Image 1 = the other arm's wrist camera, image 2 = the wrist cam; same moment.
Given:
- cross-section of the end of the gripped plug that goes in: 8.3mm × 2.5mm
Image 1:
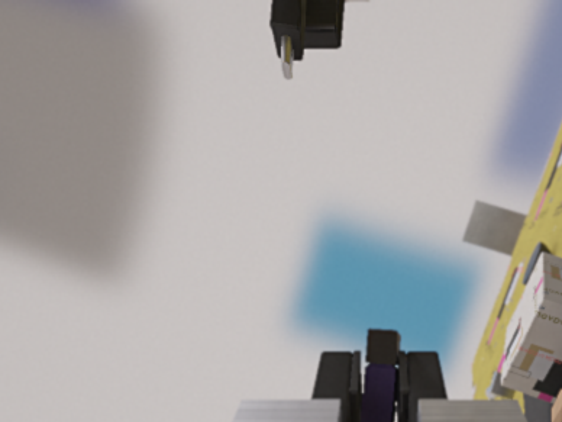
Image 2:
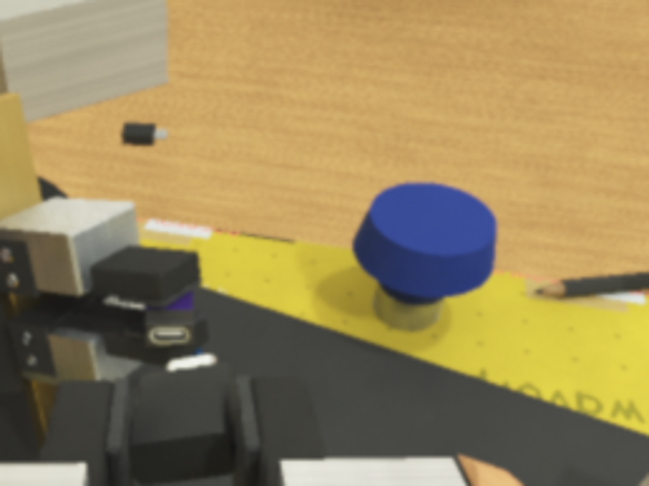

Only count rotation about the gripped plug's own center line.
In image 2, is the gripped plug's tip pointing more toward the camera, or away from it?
Away
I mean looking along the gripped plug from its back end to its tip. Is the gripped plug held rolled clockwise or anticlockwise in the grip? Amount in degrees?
Anticlockwise, 12.5°
